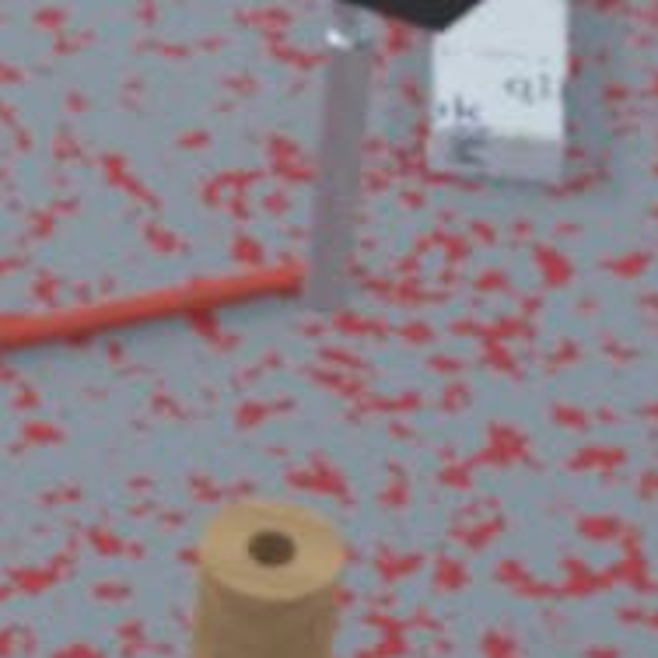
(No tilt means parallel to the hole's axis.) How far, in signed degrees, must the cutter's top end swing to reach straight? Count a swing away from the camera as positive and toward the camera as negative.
-5°
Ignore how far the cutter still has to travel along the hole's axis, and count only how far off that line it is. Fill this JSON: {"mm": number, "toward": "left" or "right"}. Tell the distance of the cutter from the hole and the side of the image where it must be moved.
{"mm": 2, "toward": "left"}
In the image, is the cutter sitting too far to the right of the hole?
Yes
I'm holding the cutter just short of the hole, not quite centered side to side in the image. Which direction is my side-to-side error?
Rightward.
